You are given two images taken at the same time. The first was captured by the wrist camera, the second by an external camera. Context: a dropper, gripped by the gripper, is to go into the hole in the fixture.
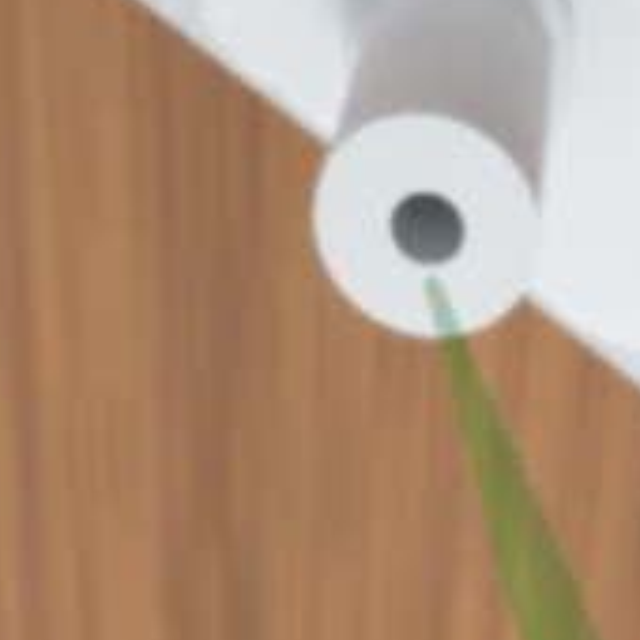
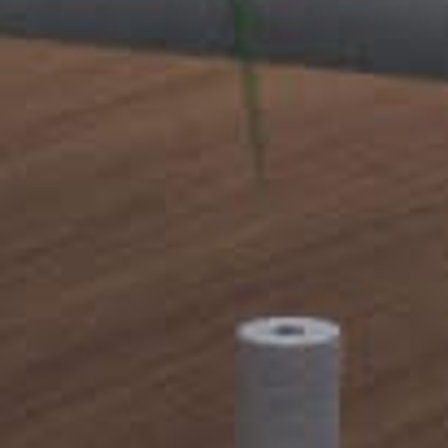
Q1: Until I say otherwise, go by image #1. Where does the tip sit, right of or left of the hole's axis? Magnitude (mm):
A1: right, 0.9 mm

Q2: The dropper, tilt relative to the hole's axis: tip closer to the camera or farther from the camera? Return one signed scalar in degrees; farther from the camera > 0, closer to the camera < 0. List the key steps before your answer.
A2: Tip at [431, 280]
20 mm back along its center line: [507, 493]
If it were straight, that would be at [408, 408]
The difference has a component of 71.9 px farther from the camera
At about 15.04 px/mm, that's 71.9 / 15.04 = 4.8 mm
Its tail end leans asin(4.8 / 20) = 14° that way, so its tip points closer to the camera
So: -14

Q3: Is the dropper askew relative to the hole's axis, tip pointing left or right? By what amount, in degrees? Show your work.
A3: Tip at [431, 280]
20 mm back along its center line: [507, 493]
If it were straight, that would be at [408, 408]
The difference has a component of 115.0 px right
At about 16.68 px/mm, that's 115.0 / 16.68 = 6.9 mm
Its tail end leans asin(6.9 / 20) = 20° that way, so its tip points left
So: left, 20 deg

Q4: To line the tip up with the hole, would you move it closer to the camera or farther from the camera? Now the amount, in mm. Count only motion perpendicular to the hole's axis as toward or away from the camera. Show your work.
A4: Image #1: tip at [431, 280], hole at [427, 229]
Image #2: tip at [264, 191], hole at [289, 331]
Let g be the gap along the axis, d the offset away from image #1's camera, and s the offset to the right in image #1
s ≈ 0.9 mm
In image #1 it looks 3.1 mm out along the axis: 0.36 g + 0.93 d - 0.01 s = 3.1
In image #2 it looks 22.1 mm out along the axis: 0.96 g + 0.21 d + 0.16 s = 22.1
Solving: g = 24.2 mm, d = -6.0 mm
So: farther, 6.0 mm
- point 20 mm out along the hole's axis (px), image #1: [407, 335]
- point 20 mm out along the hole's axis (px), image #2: [290, 210]
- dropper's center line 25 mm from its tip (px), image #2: [246, 42]
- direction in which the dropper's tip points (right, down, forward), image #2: [0.13, 0.94, -0.31]
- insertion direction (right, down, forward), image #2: [-0.01, 1.00, 0.09]
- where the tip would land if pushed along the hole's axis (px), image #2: [263, 337]
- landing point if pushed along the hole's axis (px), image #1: [453, 156]

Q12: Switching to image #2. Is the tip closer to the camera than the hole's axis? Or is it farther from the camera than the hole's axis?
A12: closer
